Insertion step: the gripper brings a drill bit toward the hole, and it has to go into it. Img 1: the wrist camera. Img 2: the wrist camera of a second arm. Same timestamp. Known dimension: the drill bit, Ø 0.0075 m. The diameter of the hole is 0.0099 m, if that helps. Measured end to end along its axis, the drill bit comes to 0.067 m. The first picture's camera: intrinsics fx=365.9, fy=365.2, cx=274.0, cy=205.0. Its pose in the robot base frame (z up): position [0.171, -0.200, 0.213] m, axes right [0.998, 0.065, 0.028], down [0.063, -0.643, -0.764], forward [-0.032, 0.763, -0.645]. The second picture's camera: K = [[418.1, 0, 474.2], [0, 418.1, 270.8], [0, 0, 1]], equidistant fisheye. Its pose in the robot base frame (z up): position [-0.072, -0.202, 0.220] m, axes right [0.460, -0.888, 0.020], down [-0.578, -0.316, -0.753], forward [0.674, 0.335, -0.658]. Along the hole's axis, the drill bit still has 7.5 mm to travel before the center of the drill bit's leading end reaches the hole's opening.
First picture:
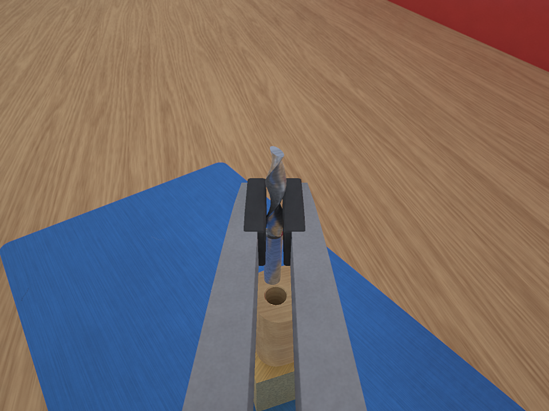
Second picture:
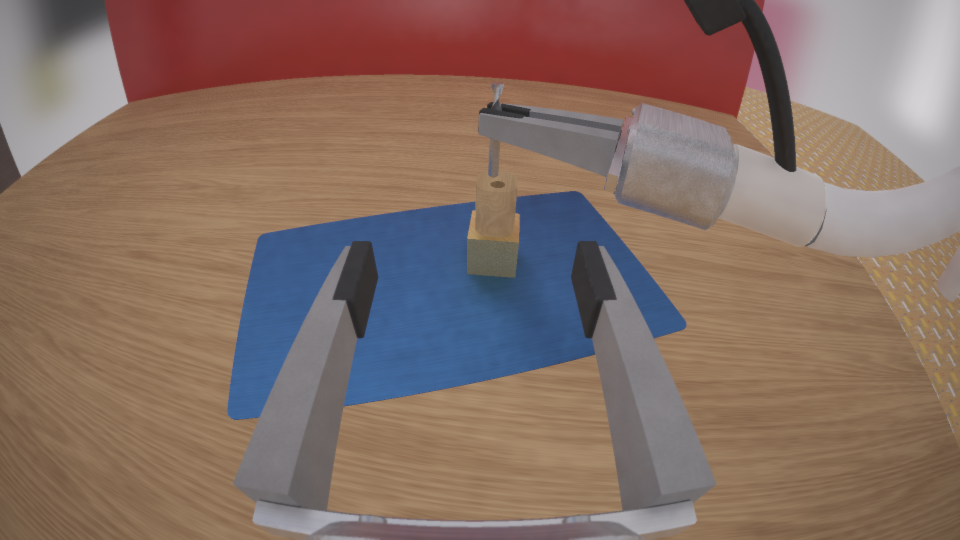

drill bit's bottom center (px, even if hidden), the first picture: [272, 279]
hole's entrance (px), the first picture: [275, 295]
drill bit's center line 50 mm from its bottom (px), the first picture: [275, 191]
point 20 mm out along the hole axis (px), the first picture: [277, 266]
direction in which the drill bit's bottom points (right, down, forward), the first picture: [-0.03, 0.76, 0.65]
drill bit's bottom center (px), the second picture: [493, 175]
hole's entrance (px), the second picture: [497, 184]
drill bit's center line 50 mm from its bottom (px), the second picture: [496, 108]
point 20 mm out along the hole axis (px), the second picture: [499, 159]
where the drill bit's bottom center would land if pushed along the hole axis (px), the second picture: [492, 184]
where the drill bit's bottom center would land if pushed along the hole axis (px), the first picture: [271, 289]

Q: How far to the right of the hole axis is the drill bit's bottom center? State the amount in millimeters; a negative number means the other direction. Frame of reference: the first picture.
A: -2.0

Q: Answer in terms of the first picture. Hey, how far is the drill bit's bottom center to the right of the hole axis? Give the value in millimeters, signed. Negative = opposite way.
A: -2.0

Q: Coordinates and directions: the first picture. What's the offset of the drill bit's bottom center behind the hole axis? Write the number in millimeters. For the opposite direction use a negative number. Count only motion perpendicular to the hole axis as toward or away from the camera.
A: 3.1

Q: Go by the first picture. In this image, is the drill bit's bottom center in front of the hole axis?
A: no

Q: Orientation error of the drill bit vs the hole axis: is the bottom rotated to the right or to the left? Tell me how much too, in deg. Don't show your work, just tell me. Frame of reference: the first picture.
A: 0°
